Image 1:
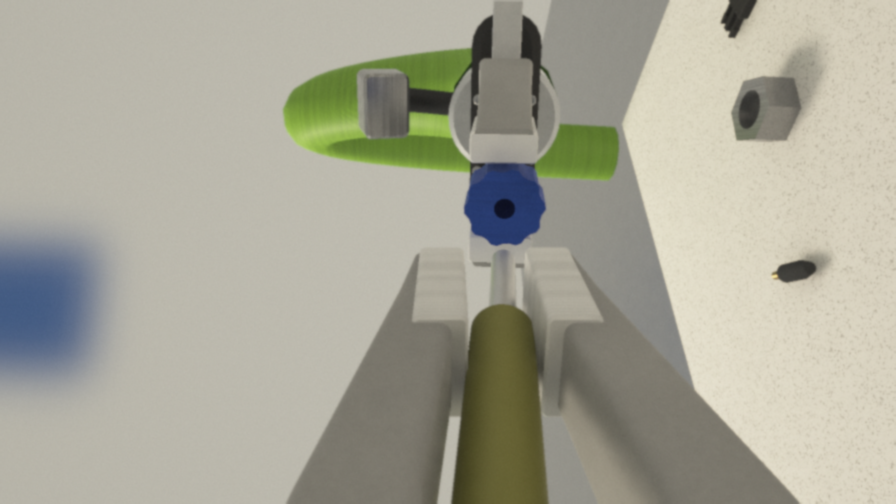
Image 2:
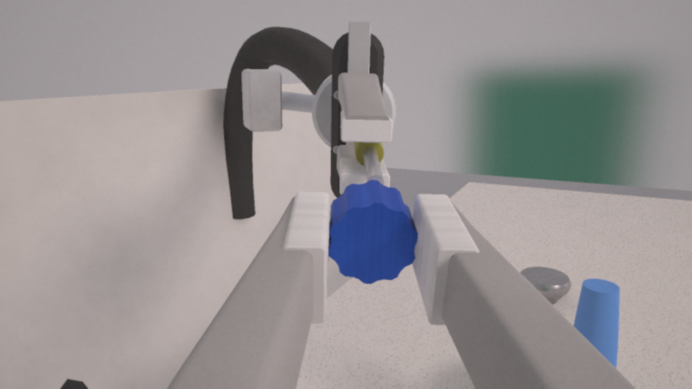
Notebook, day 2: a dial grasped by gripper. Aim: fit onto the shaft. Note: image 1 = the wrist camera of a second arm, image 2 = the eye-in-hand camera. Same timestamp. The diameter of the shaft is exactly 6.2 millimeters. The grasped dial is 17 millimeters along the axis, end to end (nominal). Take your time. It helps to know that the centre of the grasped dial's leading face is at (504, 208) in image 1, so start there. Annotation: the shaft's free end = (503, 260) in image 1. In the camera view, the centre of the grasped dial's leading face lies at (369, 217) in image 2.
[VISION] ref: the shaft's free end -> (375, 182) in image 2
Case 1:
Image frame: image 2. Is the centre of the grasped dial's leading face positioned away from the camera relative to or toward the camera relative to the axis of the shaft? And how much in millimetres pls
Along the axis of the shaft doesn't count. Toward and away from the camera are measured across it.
1 mm toward
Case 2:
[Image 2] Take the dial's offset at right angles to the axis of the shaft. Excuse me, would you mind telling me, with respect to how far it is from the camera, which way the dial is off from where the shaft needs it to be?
Too near the camera
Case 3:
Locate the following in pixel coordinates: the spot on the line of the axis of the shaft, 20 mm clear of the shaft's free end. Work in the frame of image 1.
(503, 233)
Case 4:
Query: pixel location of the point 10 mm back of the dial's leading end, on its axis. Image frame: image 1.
(504, 199)
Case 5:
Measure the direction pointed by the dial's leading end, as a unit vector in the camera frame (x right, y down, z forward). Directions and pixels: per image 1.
[-0.09, 0.38, -0.92]
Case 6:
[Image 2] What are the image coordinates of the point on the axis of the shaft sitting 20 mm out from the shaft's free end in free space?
(380, 204)
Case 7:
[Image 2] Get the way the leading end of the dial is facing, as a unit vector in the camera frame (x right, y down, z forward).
[-0.01, -0.38, 0.93]
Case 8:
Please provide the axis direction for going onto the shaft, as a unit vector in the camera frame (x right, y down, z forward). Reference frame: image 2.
[-0.01, -0.38, 0.93]
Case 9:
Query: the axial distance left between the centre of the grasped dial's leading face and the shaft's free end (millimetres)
30
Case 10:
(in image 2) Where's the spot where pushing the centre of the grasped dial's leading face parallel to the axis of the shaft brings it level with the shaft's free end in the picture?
(364, 182)
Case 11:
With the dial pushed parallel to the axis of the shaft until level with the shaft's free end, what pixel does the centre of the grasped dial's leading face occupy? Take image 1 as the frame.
(504, 245)
